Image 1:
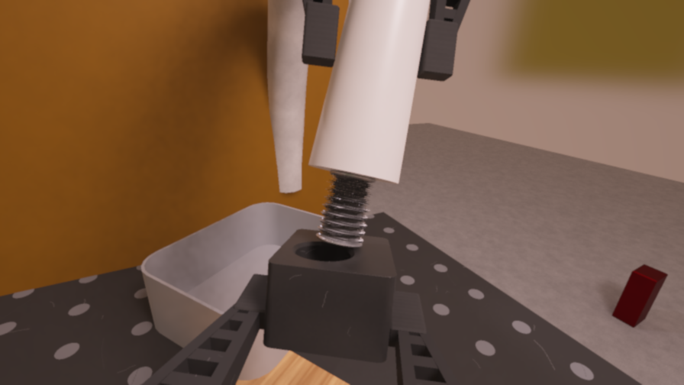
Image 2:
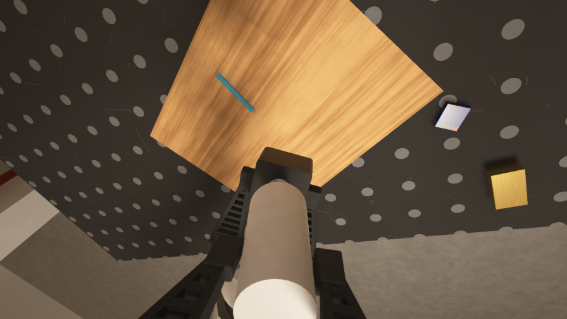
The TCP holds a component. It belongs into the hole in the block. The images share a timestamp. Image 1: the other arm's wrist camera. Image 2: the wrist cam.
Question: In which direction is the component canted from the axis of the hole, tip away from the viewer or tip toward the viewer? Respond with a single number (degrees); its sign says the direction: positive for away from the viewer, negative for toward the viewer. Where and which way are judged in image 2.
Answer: 6

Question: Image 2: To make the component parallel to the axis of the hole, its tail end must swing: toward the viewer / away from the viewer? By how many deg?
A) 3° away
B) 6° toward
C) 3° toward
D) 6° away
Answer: D

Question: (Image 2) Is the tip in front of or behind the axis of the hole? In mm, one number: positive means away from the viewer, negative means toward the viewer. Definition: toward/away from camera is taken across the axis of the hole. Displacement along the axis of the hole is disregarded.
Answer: -7.7

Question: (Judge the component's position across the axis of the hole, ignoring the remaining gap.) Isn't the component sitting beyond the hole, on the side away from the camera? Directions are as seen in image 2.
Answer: No

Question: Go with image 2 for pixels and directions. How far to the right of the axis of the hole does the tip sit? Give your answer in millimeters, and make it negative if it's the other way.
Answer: 3.7

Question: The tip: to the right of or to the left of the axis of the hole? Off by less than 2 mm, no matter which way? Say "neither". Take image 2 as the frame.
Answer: right

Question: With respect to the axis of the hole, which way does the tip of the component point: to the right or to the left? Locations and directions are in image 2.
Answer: left

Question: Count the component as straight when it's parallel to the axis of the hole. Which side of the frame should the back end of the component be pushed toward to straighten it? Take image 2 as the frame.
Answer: Left
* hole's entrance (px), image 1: [323, 250]
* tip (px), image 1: [339, 241]
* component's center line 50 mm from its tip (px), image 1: [370, 91]
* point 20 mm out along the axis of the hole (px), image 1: [329, 185]
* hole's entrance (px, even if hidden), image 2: [270, 197]
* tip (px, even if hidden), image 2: [278, 190]
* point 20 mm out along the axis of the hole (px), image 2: [263, 216]
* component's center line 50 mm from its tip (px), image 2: [277, 239]
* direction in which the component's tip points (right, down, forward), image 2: [-0.01, -0.30, 0.95]
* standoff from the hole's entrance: 1.3 mm
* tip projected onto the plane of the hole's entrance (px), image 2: [278, 189]
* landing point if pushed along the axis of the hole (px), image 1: [338, 245]

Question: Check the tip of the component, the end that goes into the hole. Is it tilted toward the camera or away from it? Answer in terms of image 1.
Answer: Toward the camera

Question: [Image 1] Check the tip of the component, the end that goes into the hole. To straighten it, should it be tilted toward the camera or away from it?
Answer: Away from it
